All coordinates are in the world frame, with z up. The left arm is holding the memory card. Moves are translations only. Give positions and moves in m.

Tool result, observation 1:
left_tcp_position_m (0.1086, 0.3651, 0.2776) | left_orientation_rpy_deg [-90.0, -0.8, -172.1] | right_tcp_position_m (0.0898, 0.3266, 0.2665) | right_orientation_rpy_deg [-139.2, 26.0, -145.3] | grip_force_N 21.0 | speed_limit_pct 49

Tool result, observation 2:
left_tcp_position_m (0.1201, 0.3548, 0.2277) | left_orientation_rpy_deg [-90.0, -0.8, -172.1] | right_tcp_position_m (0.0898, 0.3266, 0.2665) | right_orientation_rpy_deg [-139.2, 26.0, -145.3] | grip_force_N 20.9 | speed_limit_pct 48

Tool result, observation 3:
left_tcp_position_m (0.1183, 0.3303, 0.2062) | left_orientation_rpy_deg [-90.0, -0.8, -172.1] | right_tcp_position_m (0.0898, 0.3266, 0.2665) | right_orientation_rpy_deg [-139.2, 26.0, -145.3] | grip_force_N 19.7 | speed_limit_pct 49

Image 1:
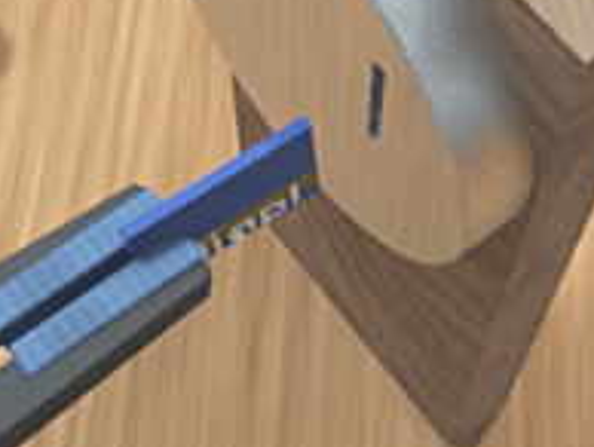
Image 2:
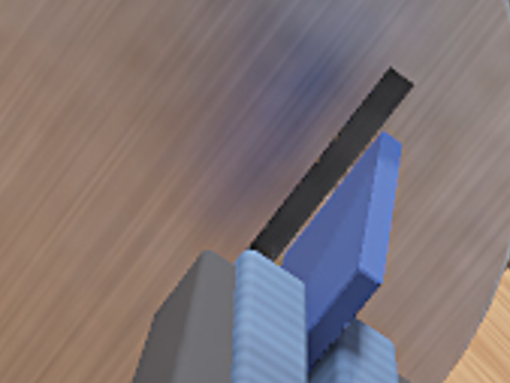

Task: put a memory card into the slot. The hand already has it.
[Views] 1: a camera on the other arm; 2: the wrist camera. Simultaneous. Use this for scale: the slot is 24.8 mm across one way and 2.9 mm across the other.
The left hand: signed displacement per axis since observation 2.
(-0.0018, -0.0245, -0.0215)
